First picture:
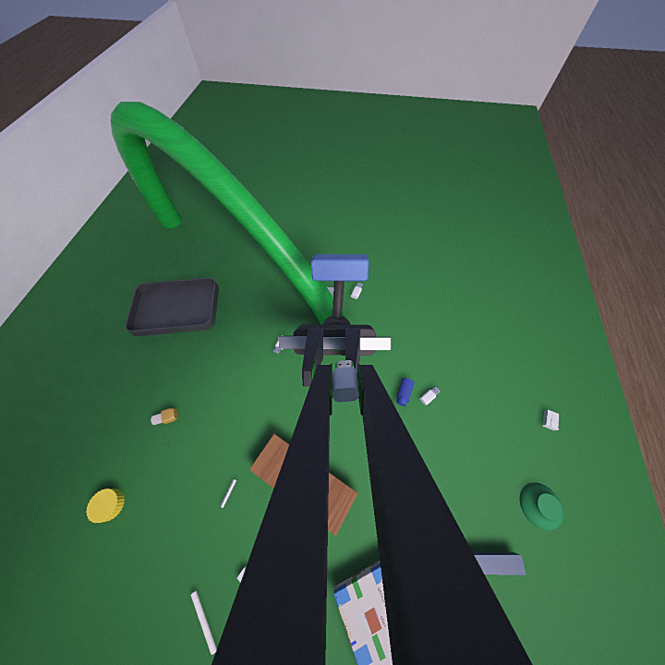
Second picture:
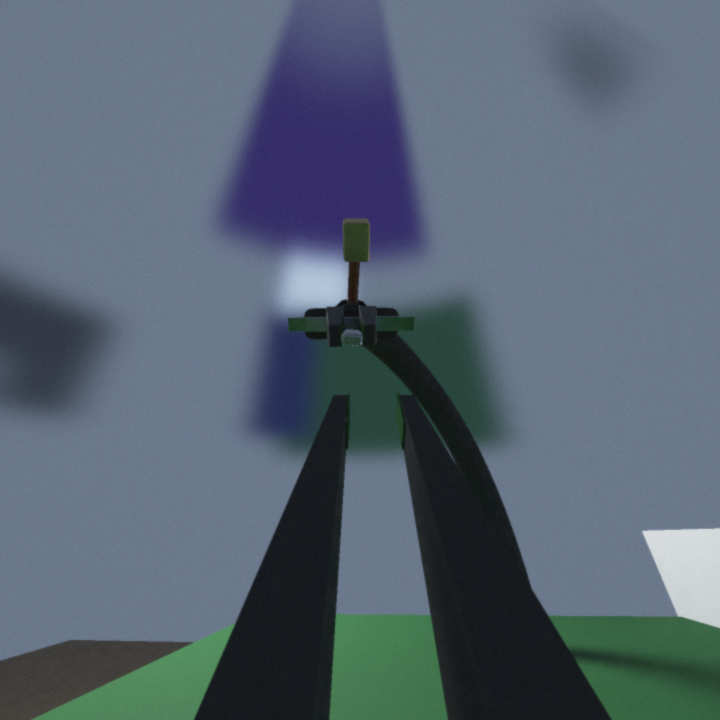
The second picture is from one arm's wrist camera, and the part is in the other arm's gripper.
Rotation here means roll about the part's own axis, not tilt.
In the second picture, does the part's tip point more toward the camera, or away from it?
Toward
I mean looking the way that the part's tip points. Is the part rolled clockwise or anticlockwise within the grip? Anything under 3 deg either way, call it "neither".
Anticlockwise
